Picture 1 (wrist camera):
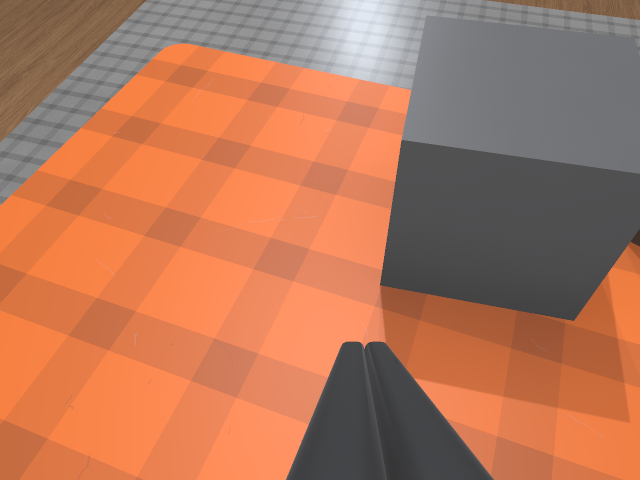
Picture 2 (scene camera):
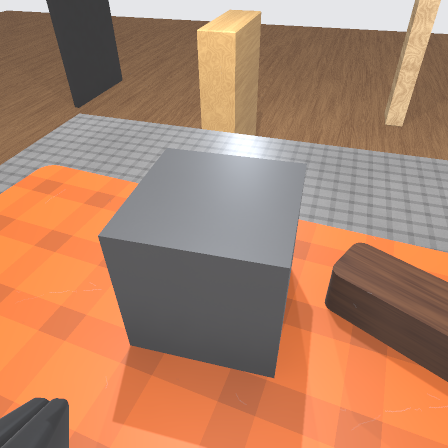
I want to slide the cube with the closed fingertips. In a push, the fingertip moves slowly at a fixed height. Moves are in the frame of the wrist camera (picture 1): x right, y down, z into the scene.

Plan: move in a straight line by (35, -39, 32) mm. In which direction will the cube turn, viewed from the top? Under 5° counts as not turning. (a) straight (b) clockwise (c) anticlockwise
a

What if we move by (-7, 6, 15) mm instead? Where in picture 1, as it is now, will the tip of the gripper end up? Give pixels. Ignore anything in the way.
(333, 380)

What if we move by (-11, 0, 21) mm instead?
(318, 353)

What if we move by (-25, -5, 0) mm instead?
(264, 351)
